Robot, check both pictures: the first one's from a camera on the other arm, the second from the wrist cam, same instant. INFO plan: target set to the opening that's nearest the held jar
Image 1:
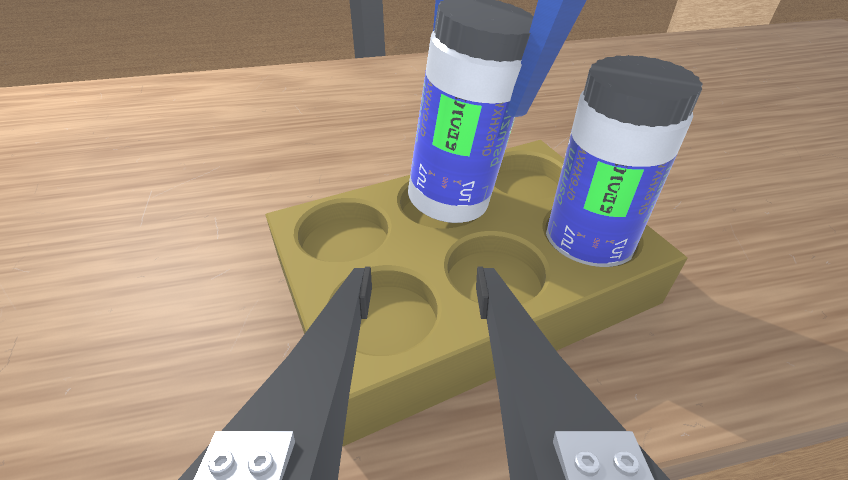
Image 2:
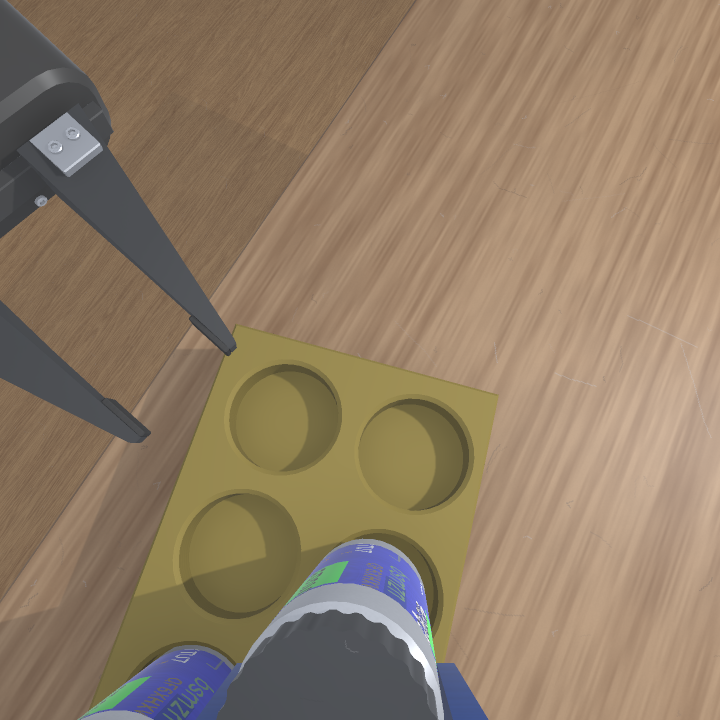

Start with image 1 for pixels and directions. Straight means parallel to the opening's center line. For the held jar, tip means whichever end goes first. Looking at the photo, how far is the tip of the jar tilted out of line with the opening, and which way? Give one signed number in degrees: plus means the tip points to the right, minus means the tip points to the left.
-8°

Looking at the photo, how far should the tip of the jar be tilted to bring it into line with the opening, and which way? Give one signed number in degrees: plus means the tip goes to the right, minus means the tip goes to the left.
8°

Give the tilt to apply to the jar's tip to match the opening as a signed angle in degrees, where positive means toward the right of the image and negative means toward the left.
+8°

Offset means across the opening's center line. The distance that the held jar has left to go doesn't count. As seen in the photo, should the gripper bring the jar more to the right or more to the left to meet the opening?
It should bring it more to the left.

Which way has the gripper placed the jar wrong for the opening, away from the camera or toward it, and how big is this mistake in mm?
Toward the camera, 4 mm.

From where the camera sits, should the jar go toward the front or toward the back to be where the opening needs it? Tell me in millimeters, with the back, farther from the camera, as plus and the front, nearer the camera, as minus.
+4 mm

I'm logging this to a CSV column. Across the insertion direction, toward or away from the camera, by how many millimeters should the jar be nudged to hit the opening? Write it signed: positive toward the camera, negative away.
-4
